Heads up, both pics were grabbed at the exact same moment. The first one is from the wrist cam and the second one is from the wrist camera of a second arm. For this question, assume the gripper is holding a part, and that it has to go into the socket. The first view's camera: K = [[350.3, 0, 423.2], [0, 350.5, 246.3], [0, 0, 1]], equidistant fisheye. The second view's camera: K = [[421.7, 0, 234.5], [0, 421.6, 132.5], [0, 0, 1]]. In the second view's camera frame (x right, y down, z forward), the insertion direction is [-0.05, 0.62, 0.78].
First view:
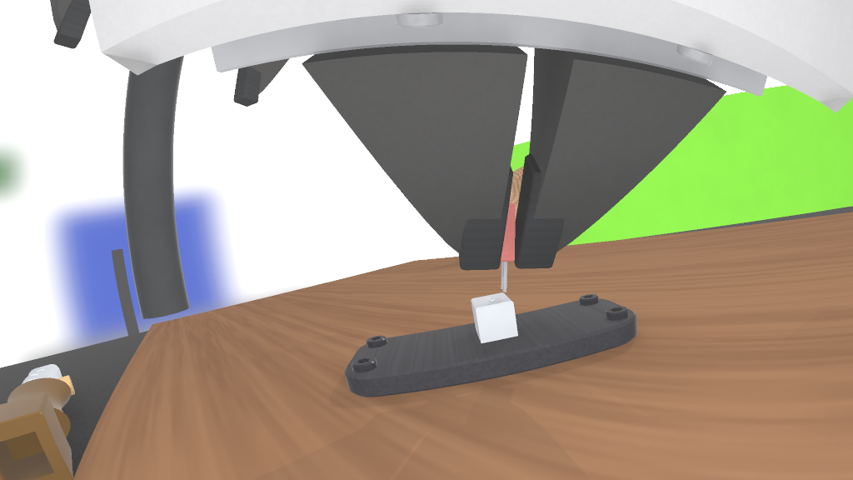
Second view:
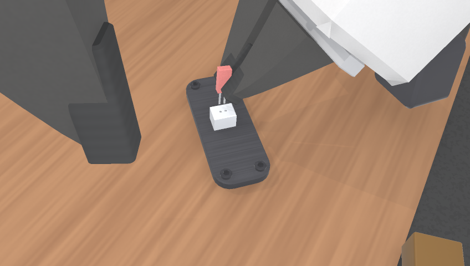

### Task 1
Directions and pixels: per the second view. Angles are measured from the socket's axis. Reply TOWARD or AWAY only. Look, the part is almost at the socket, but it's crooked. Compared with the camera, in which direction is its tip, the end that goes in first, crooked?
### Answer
TOWARD
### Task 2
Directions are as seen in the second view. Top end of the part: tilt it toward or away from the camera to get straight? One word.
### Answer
toward
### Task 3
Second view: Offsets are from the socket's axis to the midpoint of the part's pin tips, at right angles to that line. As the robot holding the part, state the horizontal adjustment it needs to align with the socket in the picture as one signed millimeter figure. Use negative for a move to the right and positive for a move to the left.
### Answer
-1 mm
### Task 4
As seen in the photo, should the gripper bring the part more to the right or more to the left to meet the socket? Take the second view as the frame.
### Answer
It should bring it more to the right.
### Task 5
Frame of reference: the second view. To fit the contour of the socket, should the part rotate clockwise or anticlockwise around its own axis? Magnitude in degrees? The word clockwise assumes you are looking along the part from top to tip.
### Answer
Can't tell exactly from this view: somewhere between 25.0° clockwise and 9.0° anticlockwise. I'd look again from closer, or from another side.
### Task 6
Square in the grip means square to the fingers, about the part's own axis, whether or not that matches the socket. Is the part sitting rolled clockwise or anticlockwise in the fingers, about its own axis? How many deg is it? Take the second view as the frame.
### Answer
Hard to tell from this view: somewhere between 13.0° clockwise and 22.0° anticlockwise. I'd look again from closer, or from another side.
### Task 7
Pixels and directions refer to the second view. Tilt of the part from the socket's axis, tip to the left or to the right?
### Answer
left
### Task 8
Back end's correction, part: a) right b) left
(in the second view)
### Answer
b
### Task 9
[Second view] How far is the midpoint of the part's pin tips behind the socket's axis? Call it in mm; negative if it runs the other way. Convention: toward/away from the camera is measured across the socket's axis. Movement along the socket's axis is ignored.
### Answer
3
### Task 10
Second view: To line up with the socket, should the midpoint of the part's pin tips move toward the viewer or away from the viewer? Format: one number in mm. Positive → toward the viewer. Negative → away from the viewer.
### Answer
3
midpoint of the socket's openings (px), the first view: (490, 299)
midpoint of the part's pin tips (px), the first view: (503, 290)
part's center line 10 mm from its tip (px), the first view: (504, 248)
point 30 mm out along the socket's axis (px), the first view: (467, 173)
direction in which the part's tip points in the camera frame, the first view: [0.02, 0.99, 0.14]
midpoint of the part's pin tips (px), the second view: (221, 103)
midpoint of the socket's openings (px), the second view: (223, 110)
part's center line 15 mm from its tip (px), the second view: (223, 77)
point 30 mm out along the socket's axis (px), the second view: (225, 64)
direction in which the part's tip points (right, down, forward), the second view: [-0.09, 0.76, 0.65]
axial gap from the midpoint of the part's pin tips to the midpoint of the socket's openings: 2 mm
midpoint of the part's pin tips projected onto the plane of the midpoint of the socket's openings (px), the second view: (221, 105)
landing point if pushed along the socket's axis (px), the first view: (504, 296)
